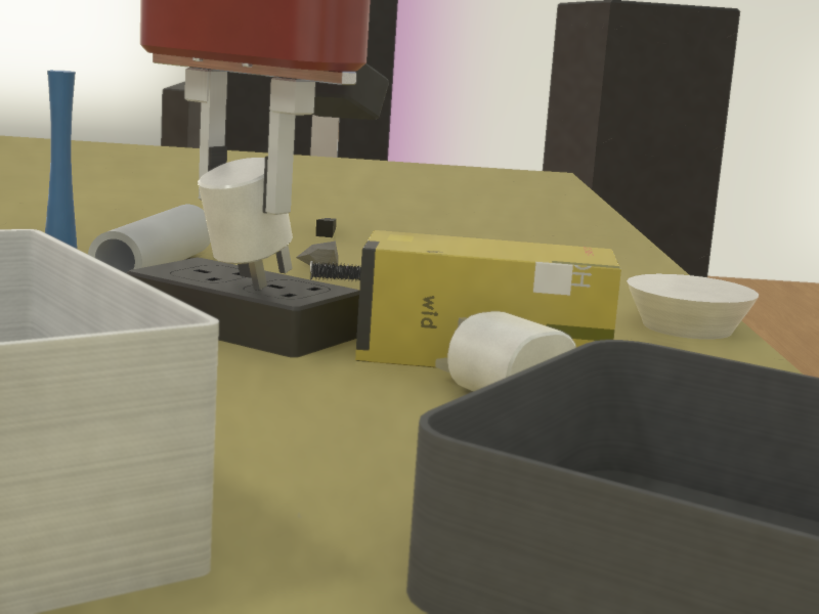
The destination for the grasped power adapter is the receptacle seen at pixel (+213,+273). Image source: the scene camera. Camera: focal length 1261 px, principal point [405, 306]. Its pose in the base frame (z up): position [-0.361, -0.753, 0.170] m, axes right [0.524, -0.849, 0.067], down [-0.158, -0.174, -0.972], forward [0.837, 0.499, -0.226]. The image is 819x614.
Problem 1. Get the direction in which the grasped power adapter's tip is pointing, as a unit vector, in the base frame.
[0.27, -0.06, -0.96]
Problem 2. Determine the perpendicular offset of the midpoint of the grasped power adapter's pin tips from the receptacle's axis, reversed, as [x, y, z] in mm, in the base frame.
[1.6, 32.8, 0.0]
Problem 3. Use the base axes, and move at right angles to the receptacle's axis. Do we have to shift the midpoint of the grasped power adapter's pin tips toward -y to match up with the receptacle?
no
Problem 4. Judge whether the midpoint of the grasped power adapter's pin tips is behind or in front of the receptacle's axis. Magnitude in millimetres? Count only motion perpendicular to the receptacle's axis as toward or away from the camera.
Can't tell exactly from this view: somewhere between 28 mm in front and 17 mm in front. I'd look again from closer, or from another side.
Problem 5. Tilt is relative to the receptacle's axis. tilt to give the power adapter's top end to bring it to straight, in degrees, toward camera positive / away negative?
-10.3°
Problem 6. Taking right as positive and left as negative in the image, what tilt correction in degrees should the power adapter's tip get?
-12.6°
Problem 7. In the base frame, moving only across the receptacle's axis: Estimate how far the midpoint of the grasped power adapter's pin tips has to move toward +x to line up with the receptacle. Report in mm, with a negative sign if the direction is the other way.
2
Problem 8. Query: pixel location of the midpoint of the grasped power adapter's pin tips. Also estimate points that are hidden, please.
[259, 277]
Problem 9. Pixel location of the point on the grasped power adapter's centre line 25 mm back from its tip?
[250, 233]
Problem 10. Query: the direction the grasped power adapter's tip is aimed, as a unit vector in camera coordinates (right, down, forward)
[0.13, 0.90, 0.41]
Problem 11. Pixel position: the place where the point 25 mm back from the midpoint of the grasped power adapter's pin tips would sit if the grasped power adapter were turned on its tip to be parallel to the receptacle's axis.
[261, 231]
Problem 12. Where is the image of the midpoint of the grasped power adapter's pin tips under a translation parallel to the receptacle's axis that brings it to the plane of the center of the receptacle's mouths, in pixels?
[259, 284]
